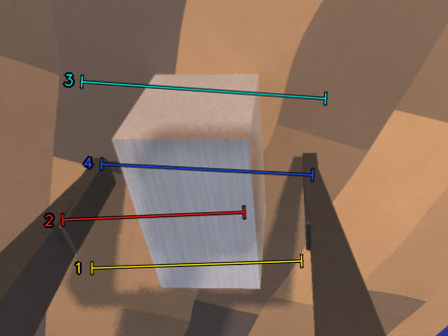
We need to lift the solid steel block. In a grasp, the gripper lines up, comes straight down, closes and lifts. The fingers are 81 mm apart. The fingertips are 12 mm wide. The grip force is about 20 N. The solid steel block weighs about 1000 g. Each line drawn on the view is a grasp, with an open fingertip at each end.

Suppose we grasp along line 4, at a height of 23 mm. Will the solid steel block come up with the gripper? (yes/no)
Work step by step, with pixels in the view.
Open fingertips: [101, 164] and [312, 175]
Way in: clear.
The fingers overlap it by 17 mm from their tips.
Width at the pads: 41 mm
Once gripped, the pads press on it head-on.
Weight: about 1000 g
Center of mass: [208, 183], 11 mm horizontally from the middle of where it's gripped
The pads can hold that.
Answer: yes
